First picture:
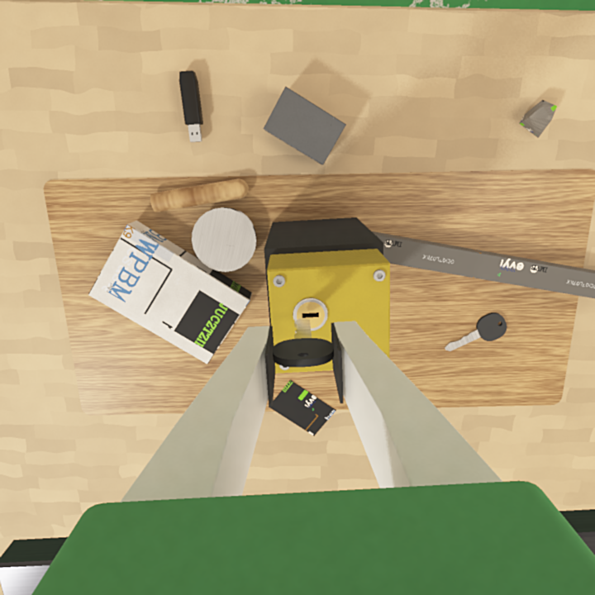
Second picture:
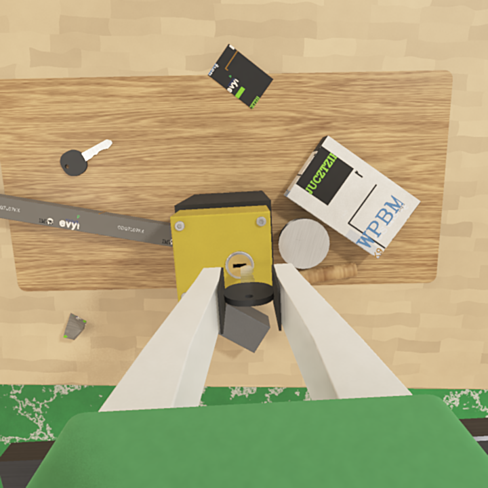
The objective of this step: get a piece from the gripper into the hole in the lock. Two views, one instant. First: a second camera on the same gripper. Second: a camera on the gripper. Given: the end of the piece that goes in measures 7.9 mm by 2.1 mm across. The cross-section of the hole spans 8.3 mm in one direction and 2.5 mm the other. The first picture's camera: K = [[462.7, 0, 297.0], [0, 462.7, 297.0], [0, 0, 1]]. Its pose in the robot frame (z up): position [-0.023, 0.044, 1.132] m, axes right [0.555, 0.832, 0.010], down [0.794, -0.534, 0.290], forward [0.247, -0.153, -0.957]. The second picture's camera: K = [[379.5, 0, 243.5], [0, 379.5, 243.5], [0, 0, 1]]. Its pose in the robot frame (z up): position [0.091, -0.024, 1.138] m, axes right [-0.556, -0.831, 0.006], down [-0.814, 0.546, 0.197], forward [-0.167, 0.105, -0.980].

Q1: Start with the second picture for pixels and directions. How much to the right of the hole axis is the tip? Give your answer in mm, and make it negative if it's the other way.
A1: +4.6
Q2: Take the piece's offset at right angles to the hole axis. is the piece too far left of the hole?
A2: no
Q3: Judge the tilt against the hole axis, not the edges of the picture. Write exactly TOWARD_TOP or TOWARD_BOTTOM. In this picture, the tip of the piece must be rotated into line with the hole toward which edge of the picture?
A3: TOWARD_BOTTOM
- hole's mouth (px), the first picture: (310, 315)
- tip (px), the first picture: (301, 320)
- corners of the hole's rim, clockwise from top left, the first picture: (302, 313), (318, 312), (319, 317), (302, 318)
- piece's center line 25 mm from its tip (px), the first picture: (302, 337)
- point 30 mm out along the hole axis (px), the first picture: (313, 338)
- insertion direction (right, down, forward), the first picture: [-0.01, -0.29, 0.96]
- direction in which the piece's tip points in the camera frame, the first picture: [-0.01, -0.24, 0.97]
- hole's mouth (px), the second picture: (239, 265)
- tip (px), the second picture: (247, 267)
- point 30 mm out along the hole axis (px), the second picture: (239, 280)
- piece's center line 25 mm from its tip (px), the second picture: (248, 281)
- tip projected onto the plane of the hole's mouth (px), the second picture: (247, 264)
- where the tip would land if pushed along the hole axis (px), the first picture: (301, 316)
